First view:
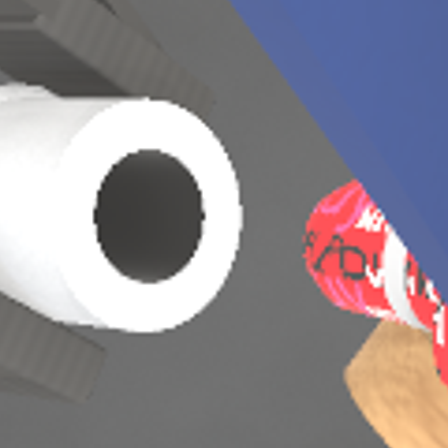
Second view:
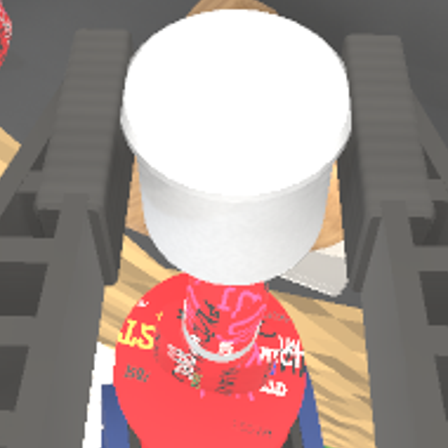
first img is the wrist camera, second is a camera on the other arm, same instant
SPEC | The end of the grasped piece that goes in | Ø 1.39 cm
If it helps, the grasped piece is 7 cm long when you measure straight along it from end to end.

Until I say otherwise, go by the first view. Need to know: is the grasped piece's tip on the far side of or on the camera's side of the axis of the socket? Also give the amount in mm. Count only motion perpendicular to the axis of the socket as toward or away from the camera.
2 mm to the far side
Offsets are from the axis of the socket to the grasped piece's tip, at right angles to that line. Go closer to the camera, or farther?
Closer.
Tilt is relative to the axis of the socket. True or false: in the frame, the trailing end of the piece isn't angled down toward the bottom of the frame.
False
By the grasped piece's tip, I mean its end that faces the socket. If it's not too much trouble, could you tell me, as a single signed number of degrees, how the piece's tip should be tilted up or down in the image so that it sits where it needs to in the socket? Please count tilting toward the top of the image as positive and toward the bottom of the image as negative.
-5°
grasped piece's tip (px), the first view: [344, 240]
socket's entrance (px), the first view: [151, 216]
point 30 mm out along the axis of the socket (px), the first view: [348, 231]
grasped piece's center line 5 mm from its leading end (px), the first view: [378, 247]
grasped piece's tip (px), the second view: [230, 279]
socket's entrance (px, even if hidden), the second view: [234, 197]
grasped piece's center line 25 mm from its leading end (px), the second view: [215, 343]
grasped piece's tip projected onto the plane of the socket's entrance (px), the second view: [233, 184]
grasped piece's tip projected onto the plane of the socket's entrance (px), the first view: [164, 226]
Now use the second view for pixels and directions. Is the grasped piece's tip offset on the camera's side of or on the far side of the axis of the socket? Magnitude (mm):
2 mm to the far side
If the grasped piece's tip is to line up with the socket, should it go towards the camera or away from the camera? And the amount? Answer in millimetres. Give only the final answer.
2 mm towards
